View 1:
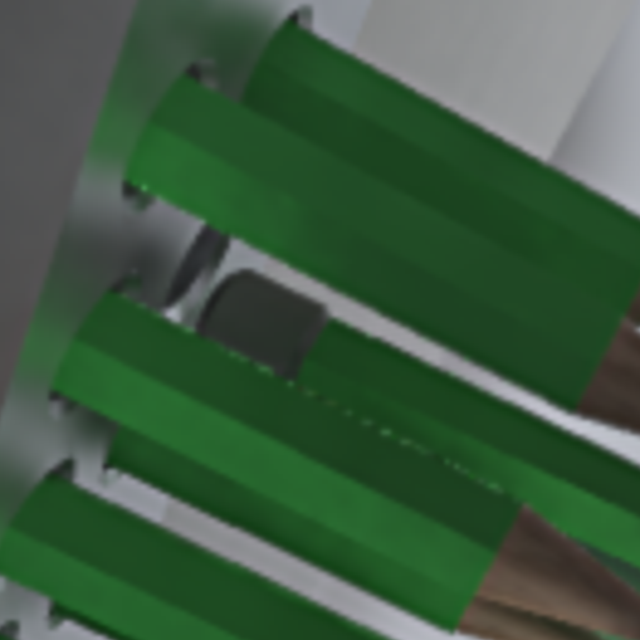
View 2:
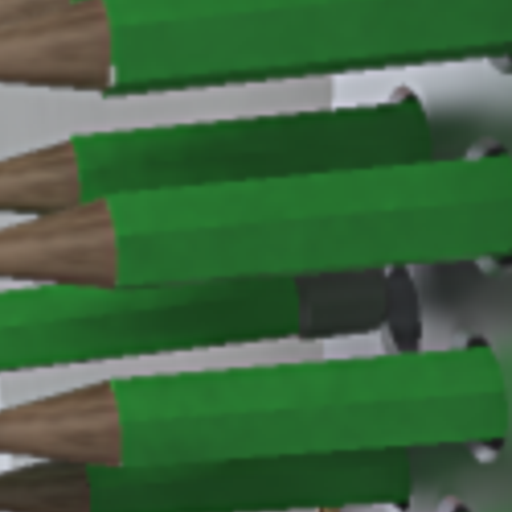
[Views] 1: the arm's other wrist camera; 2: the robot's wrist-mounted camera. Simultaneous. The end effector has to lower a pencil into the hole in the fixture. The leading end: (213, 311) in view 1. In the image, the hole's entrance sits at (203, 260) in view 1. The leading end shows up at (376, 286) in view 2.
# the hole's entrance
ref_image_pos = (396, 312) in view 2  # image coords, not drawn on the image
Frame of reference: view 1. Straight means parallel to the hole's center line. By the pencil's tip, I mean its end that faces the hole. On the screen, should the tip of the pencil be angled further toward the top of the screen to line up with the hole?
Yes

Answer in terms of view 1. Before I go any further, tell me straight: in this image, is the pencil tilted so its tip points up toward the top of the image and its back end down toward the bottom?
No

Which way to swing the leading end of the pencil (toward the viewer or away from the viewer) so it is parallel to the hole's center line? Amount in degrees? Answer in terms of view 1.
toward, 1.0°

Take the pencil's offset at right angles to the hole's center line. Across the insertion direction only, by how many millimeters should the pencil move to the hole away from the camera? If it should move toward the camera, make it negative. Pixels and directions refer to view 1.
-1 mm

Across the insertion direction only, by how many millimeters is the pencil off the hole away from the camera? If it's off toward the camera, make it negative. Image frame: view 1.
+1 mm

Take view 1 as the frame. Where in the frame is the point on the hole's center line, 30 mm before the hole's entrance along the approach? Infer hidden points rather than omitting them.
(528, 431)

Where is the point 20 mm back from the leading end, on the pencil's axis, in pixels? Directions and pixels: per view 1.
(433, 416)

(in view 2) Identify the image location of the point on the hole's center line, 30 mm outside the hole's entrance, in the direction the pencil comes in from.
(102, 338)

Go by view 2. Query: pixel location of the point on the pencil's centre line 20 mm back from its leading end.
(177, 310)

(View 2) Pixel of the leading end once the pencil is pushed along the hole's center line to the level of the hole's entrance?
(401, 283)

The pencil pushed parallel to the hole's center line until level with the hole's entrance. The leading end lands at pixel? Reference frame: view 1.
(186, 297)
